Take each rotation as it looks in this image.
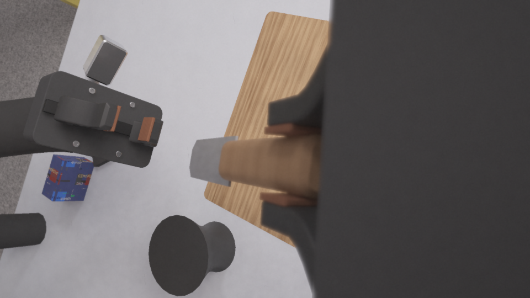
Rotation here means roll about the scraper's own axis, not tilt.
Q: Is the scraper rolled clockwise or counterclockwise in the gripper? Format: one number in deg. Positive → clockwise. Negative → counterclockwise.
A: +5.0
